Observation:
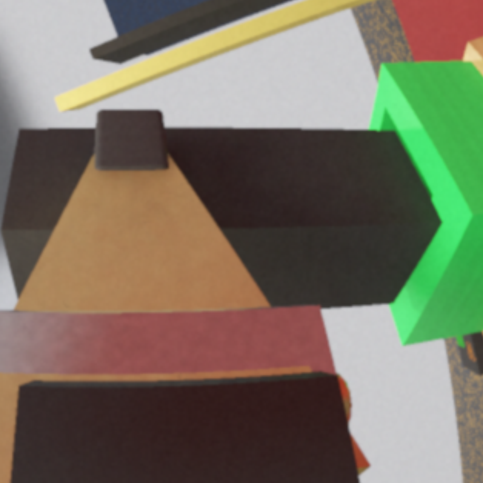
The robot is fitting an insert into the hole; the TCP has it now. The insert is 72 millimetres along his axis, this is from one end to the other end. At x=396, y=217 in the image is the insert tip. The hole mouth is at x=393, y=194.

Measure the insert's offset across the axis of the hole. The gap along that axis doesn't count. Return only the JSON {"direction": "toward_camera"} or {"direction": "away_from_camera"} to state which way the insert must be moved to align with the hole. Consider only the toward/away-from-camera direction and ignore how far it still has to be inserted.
{"direction": "away_from_camera"}
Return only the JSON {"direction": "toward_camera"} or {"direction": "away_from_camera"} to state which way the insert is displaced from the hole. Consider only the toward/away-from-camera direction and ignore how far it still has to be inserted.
{"direction": "toward_camera"}
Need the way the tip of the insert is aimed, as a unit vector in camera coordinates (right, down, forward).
[1.00, -0.01, -0.01]
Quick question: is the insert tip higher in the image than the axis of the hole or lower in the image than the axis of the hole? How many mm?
5 mm lower
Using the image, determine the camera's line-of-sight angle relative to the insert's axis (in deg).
61.2
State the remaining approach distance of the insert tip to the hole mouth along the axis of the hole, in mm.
1 mm
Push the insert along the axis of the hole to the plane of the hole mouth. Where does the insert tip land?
x=403, y=216
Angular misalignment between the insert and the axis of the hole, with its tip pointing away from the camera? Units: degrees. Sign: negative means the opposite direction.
4.8
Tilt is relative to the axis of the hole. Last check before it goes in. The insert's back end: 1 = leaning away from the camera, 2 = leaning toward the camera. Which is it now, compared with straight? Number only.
2
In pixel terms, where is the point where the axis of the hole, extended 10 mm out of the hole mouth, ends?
x=349, y=198
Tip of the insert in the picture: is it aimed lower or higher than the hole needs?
lower
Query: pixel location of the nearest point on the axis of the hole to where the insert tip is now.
x=387, y=194
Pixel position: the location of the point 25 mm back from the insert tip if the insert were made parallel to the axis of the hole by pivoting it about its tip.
x=275, y=230
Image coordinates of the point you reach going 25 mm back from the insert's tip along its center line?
x=278, y=220
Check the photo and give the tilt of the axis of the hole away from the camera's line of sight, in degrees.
66.1
